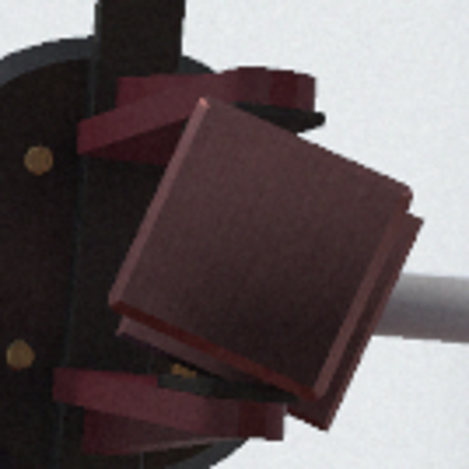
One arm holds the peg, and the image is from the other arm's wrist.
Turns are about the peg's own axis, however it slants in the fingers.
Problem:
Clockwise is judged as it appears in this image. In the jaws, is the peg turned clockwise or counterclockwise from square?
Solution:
clockwise
